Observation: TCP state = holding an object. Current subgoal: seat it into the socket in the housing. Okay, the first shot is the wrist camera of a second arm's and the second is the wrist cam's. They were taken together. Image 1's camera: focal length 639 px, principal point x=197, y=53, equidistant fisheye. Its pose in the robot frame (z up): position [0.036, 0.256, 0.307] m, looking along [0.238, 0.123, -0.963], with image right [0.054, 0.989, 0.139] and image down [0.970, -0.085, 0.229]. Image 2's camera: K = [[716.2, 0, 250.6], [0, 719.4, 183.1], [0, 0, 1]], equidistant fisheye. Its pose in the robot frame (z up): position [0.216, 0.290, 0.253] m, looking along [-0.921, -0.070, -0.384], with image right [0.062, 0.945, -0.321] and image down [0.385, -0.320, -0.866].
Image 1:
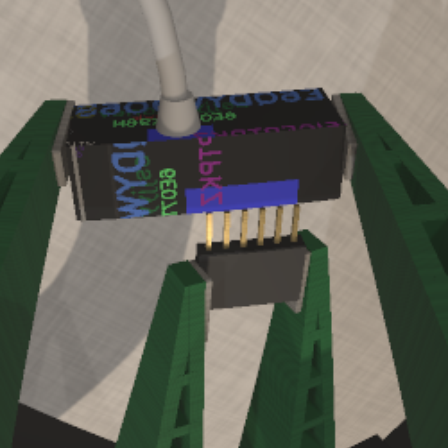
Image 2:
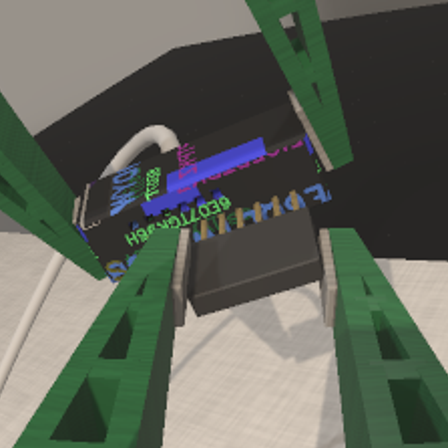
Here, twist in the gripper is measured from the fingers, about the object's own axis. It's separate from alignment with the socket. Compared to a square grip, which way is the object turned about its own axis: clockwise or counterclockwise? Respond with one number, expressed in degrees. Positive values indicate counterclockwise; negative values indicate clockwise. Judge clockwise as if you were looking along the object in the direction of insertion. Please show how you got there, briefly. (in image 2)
Across its leading end, its midline runs from x=201, y=222 to x=295, y=192
Square in the fingers, that would run from x=198, y=209 to x=298, y=206
So it's rolled about 19° counterclockwise
So: 19
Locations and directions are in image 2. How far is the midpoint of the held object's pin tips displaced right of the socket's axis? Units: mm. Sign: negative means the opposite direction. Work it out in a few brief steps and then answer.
Leading end at x=248, y=207, socket at x=174, y=210
Gap along the axis ≈ 4.9 mm
Pushed straight in, it lands at x=245, y=194
Its miss has a component of 72.5 px right
Scale that way ≈ 5.2 px/mm
Offset = 72.5 / 5.2 = 13.9 mm
So: 13.9
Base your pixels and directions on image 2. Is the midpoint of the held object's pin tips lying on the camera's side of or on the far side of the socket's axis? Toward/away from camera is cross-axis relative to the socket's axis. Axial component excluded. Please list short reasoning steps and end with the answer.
Image 2: leading end at x=248, y=207, socket at x=174, y=210
Image 1: leading end at x=253, y=209, socket at x=182, y=202
Let g be the gap along the axis, d the offset away from image 2's camera, and s the offset to the right in image 2
s ≈ 14.0 mm
In image 2 it looks -0.1 mm out along the axis: 0.53 g + 0.85 d - 0.08 s = -0.1
In image 1 it looks 2.3 mm out along the axis: 0.83 g - 0.53 d - 0.19 s = 2.3
Solving: g = 4.8 mm, d = -1.8 mm
So: camera's side
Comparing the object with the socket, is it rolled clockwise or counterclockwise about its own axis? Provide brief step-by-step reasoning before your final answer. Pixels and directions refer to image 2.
Across its leading end, its midline runs from x=201, y=222 to x=295, y=192
Matched to the socket, that would run from x=202, y=224 to x=295, y=190
So it's rolled about 2° clockwise
So: clockwise
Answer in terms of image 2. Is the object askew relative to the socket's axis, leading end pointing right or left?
right
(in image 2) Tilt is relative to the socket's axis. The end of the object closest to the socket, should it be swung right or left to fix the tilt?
It should be swung left.
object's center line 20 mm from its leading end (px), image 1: x=248, y=286
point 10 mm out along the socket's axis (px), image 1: x=185, y=244
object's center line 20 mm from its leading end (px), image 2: x=255, y=273
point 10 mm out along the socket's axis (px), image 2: x=175, y=239
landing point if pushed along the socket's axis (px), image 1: x=254, y=188
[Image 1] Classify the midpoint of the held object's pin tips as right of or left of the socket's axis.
right
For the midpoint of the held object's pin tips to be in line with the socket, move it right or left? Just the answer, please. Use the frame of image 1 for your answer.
left
